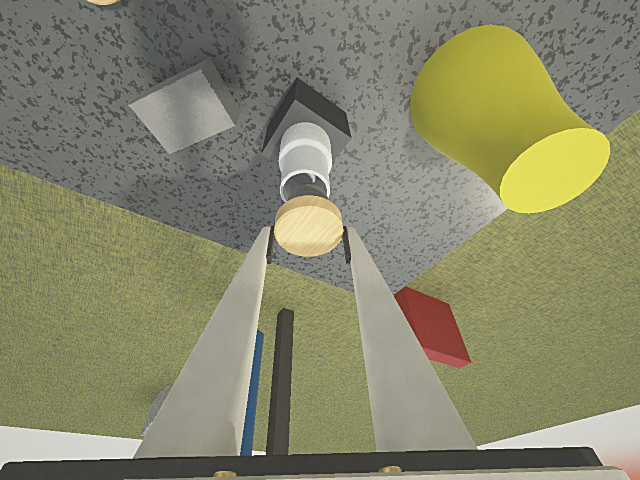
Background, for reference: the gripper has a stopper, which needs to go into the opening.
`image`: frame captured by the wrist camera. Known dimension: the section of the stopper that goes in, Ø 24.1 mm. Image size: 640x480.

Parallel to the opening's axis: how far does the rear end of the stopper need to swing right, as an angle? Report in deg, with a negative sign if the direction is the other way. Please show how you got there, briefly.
Leading end at [308, 201]
20 mm back along its center line: [308, 225]
If it were straight, that would be at [308, 225]
The difference has a component of 0.7 px right
At about 1.99 px/mm, that's 0.7 / 1.99 = 0.4 mm
Its rear end leans asin(0.4 / 20) = 1° that way, so its leading end points left
So: -1

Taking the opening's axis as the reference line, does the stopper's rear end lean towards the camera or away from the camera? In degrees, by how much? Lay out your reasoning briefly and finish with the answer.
If it were straight, the stopper would be seen about 37° from end-on
It's seen about 37° from end-on
Its rear end leans 37 - 37 = 0°
So: 0°

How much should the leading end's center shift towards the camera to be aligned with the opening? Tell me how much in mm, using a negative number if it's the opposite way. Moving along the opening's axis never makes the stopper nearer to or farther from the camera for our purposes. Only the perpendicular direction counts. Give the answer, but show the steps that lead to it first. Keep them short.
Leading end at [308, 201], opening at [305, 191]
Gap along the axis ≈ 3.8 mm
Pushed straight in, it lands at [308, 196]
Its miss has a component of 5.0 px away from the camera
Scale that way ≈ 1.47 px/mm
Offset = 5.0 / 1.47 = 3.4 mm
So: 3.4

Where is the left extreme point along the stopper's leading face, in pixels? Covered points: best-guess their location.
[288, 200]

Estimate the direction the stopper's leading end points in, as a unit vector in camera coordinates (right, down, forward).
[-0.04, -0.70, 0.71]

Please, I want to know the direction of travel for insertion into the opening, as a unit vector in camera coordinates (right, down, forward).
[-0.03, -0.70, 0.71]
